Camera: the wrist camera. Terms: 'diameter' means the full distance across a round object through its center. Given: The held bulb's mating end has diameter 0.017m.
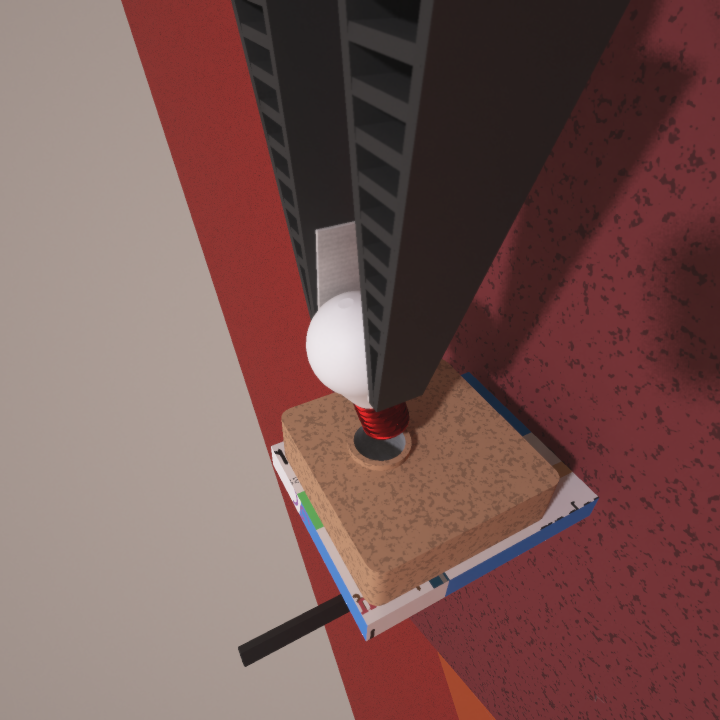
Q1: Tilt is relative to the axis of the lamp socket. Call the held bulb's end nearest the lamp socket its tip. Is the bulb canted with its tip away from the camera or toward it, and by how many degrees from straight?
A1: Tip away from the camera, 5°

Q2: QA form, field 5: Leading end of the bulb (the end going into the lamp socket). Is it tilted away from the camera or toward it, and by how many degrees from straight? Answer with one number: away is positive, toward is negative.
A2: 5°

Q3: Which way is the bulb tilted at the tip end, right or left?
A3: Right

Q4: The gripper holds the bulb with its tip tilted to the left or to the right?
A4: The tip is tilted to the right.

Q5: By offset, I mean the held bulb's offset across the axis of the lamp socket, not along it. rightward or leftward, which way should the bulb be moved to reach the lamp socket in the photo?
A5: leftward

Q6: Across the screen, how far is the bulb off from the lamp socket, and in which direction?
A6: 1.7 mm to the right

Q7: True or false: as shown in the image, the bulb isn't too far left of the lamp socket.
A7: True

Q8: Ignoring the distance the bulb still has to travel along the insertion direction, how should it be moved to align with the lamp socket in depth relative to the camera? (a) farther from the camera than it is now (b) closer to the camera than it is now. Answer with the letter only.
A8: b

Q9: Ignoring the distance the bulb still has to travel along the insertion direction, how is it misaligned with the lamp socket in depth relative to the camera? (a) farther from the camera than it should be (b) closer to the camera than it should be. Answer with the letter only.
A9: a

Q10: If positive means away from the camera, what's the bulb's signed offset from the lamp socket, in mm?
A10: +4.1 mm
